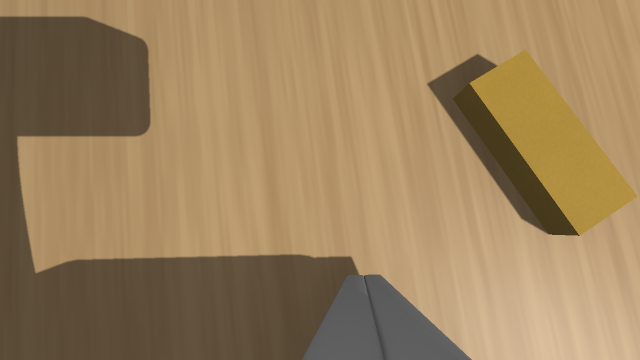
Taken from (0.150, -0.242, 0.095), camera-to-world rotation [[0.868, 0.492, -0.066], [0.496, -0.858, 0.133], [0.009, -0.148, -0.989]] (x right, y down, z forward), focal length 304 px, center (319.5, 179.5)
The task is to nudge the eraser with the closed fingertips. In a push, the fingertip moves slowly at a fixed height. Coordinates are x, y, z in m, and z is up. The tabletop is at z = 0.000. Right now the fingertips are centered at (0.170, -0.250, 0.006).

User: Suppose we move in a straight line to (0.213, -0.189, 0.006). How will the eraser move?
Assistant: It slides, and turns counterclockwise by about 40° (seen from above).

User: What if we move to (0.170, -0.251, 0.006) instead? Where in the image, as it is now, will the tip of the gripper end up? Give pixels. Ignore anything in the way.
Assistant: (361, 288)

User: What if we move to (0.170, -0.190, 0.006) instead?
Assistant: (454, 112)

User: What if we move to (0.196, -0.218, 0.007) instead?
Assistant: (495, 232)
